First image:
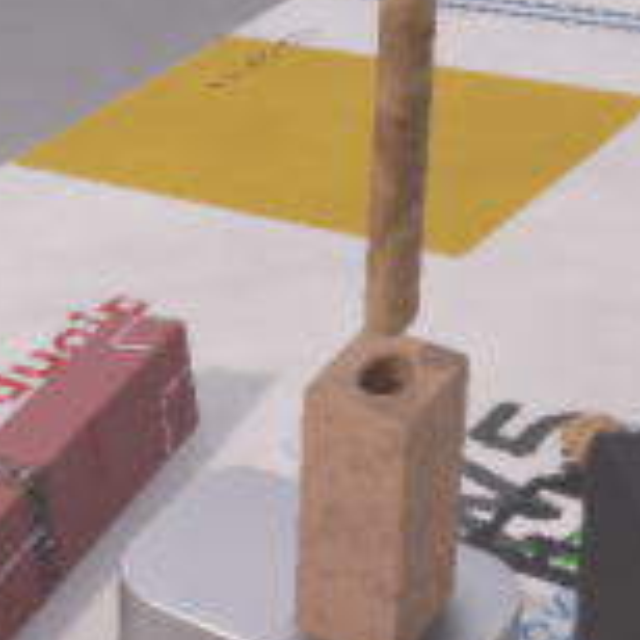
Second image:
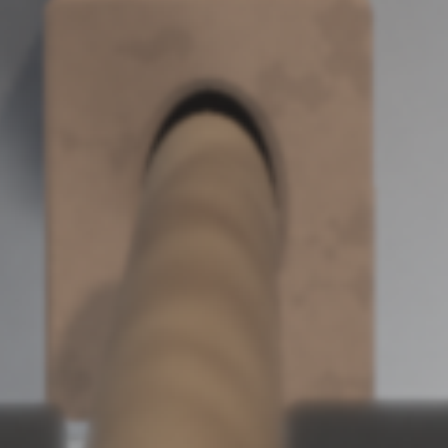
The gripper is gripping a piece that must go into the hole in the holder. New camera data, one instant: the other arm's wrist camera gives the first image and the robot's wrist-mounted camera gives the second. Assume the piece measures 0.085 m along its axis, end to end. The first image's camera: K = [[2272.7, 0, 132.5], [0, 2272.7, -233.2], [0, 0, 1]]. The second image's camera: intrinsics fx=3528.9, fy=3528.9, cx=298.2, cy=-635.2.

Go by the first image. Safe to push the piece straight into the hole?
Yes. It's lined up and straight, so slide it straight in.

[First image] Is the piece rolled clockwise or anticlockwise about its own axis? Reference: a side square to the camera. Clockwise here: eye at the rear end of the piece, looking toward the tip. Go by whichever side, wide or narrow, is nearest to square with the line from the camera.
clockwise
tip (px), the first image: (390, 322)
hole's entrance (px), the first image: (387, 371)
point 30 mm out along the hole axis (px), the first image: (398, 175)
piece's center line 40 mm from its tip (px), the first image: (405, 53)
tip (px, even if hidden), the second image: (207, 231)
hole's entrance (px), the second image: (209, 205)
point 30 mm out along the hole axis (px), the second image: (201, 323)
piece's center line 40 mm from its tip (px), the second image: (191, 412)
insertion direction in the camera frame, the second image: [-0.01, 0.08, 1.00]
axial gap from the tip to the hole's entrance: 0.008 m
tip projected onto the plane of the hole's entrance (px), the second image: (209, 205)
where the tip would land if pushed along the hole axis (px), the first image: (387, 371)

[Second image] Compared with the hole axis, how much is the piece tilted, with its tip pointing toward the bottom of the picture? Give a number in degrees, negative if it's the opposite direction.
0
